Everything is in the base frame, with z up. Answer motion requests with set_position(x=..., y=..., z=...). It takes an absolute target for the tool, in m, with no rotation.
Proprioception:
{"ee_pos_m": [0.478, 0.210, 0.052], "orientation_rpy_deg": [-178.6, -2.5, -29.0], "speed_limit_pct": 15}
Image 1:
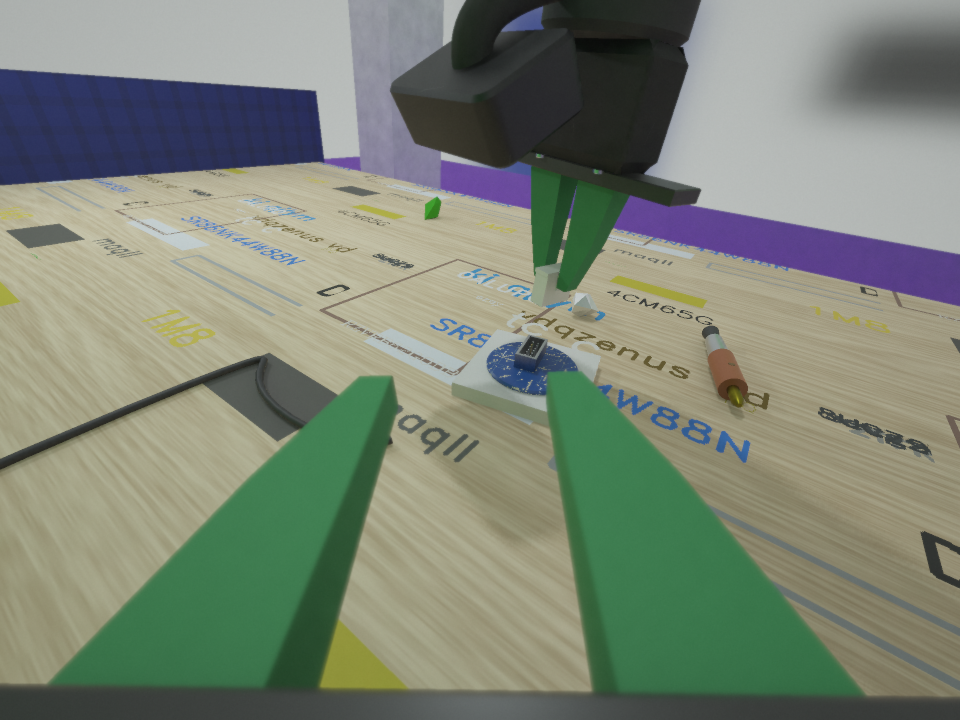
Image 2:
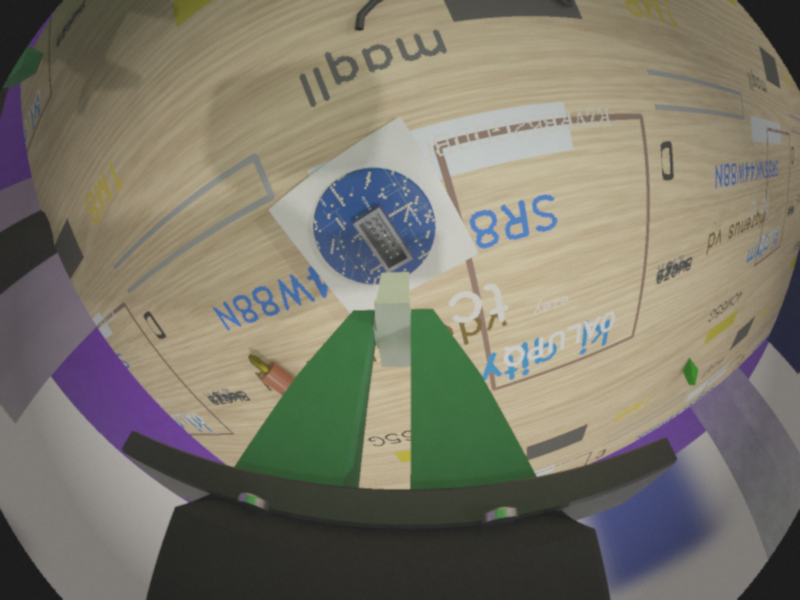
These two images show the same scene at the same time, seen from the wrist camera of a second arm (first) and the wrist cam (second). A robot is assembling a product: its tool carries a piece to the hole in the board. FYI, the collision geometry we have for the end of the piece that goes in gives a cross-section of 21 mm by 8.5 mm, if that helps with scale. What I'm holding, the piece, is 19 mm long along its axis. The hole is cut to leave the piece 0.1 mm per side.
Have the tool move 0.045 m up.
set_position(x=0.478, y=0.210, z=0.097)
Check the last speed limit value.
15%
